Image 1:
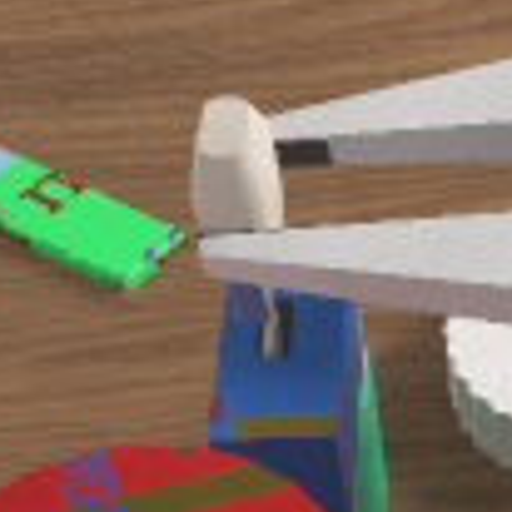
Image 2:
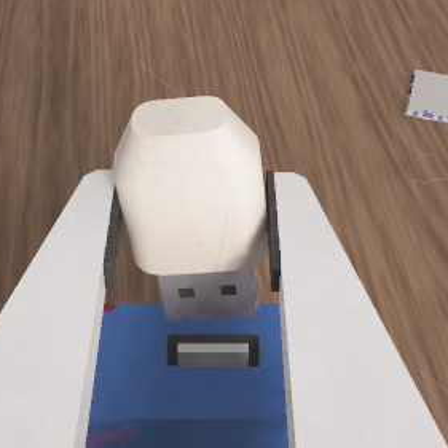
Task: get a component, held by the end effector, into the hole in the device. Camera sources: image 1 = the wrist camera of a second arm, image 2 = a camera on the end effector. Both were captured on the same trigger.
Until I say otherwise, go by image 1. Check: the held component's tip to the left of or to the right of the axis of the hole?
left
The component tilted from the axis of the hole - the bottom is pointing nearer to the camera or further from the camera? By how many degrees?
7° further
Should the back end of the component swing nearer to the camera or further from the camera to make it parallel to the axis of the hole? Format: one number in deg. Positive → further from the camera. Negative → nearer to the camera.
7
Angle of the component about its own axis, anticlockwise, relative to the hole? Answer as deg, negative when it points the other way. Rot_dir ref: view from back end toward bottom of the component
-1
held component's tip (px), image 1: (258, 290)
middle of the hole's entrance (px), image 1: (274, 328)
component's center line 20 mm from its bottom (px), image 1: (238, 194)
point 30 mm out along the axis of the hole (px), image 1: (246, 166)
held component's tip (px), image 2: (212, 305)
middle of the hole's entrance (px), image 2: (213, 350)
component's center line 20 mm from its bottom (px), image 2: (193, 197)
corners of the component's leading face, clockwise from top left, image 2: (168, 294), (258, 288), (259, 317), (166, 322)
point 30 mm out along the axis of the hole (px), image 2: (215, 189)
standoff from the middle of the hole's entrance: 7.6 mm
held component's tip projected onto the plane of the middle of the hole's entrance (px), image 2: (212, 341)
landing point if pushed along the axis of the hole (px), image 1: (265, 329)
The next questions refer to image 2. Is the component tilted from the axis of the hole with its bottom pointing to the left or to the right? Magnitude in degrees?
7° right
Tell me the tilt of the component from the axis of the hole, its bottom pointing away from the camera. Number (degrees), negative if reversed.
1
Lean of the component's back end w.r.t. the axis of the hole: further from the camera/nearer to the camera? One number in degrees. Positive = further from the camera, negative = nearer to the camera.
-1
